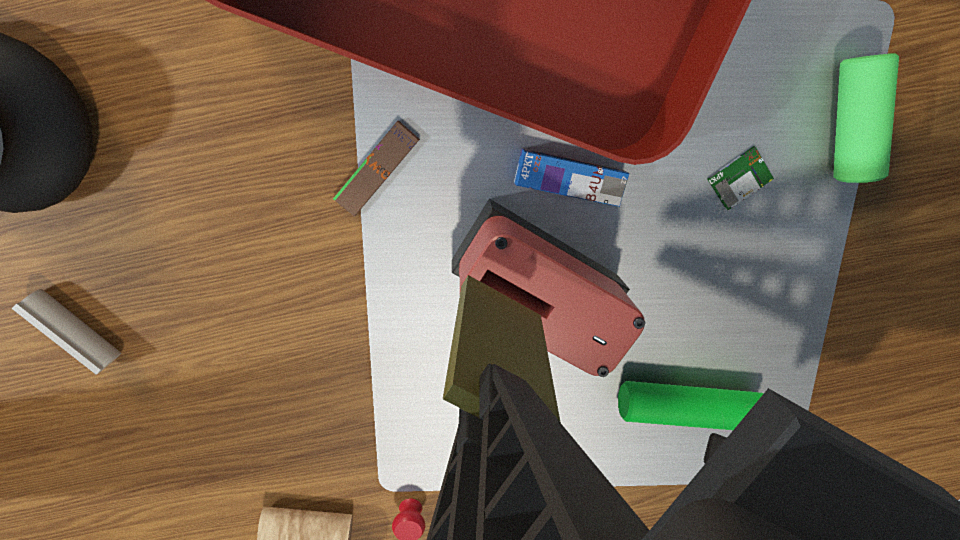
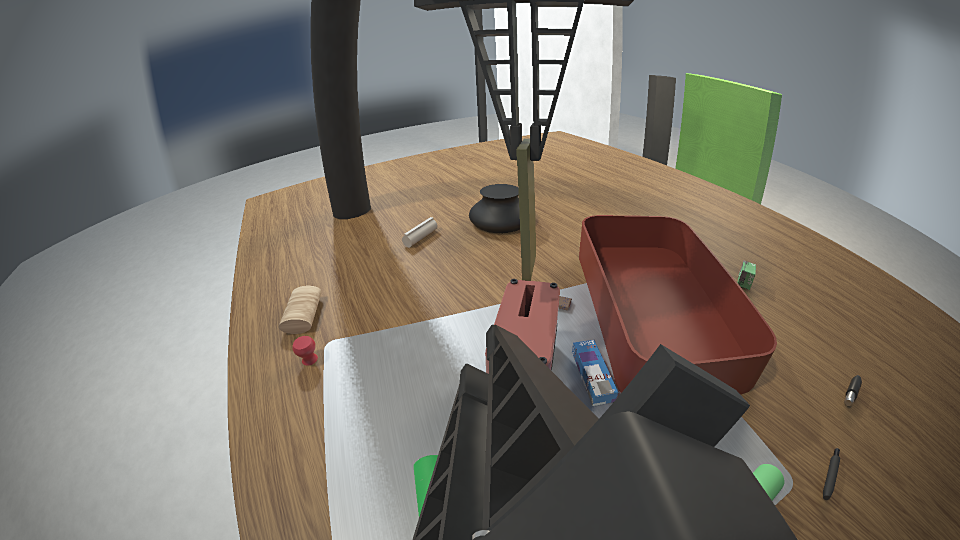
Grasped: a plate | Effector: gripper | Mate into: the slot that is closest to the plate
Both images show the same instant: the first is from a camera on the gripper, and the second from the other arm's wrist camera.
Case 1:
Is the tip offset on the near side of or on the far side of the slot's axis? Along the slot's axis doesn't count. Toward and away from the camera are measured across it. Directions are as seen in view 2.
far side
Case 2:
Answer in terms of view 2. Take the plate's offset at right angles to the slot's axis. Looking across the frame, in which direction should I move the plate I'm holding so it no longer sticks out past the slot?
To the left.
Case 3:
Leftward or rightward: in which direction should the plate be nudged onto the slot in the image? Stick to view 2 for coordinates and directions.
Leftward
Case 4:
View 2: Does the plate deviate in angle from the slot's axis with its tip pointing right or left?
right
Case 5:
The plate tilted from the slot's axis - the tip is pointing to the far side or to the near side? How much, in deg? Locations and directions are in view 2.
near side, 3°
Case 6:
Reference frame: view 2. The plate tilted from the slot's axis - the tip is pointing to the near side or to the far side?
near side
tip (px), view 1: x=501, y=300
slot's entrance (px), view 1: x=517, y=294
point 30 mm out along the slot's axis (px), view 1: x=524, y=318
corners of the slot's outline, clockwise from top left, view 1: x=487, y=269, x=554, y=307, x=546, y=319, x=479, y=281
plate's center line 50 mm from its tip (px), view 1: x=502, y=352
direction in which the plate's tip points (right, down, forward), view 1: [0.03, -0.33, 0.94]
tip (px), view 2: x=529, y=267
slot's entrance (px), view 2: x=527, y=299
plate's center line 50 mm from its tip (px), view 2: x=527, y=204
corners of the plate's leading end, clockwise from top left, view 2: x=528, y=255, x=536, y=255, x=530, y=281, x=521, y=280
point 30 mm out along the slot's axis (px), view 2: x=528, y=266
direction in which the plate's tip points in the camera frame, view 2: [0.08, 0.87, 0.49]
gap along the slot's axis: 22 mm
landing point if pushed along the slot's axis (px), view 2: x=528, y=291
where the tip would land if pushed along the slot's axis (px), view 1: x=498, y=284
